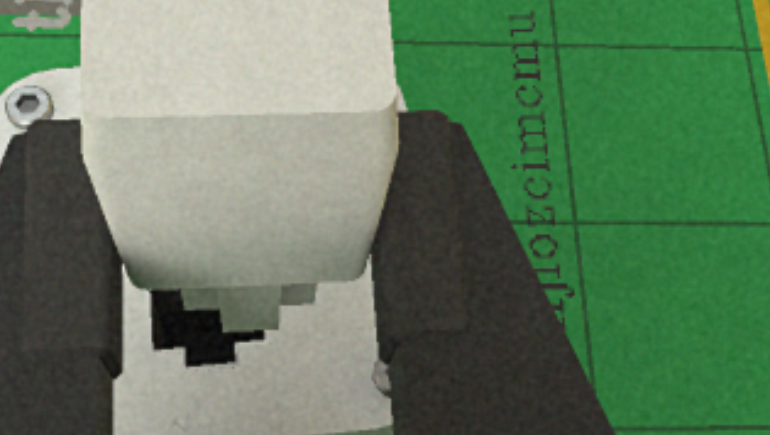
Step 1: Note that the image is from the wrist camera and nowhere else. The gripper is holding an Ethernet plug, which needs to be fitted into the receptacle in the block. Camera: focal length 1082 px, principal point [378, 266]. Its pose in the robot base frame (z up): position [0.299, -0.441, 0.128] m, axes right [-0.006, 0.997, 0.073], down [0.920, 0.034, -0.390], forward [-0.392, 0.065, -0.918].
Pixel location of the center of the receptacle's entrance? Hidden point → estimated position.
[207, 315]

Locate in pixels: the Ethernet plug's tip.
[248, 273]

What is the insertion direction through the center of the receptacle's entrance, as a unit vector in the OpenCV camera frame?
[-0.07, 0.39, 0.92]

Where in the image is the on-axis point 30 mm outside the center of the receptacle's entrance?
[180, 187]

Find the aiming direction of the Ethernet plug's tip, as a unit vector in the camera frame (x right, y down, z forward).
[-0.10, 0.32, 0.94]

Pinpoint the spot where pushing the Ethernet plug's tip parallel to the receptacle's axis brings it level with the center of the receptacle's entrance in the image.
[255, 338]

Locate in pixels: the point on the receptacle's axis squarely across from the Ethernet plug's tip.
[193, 246]

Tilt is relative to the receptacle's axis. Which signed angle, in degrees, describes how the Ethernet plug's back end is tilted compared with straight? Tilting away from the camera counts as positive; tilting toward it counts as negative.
-4.4°

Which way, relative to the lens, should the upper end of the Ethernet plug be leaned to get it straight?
Away from the lens

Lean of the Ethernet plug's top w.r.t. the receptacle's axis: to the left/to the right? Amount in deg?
right, 0.7°

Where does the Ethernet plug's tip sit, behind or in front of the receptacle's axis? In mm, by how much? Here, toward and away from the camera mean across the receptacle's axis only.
in front, 3 mm

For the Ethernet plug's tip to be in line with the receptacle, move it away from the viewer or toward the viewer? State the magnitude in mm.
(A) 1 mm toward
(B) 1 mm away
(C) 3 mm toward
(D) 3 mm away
D

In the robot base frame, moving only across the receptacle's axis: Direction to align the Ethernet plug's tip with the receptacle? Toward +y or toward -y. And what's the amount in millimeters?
-y, 5 mm

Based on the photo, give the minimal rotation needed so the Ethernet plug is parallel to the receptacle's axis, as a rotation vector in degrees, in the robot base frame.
[2, -4, 0]

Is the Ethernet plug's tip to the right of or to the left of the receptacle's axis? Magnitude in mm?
right, 5 mm

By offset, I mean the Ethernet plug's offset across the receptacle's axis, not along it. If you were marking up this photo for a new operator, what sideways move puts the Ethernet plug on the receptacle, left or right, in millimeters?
Left, 5 mm

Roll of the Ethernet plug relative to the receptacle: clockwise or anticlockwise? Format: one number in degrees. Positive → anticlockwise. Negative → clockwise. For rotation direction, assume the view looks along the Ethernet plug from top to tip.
-2.4

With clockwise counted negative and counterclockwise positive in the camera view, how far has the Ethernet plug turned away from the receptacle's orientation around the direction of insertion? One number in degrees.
-2.4°

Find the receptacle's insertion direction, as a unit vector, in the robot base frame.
[0.00, 0.00, -1.00]

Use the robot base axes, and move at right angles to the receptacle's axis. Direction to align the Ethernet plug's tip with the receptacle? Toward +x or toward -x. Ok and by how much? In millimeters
-x, 2 mm

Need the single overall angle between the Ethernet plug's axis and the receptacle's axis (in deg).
4.4°
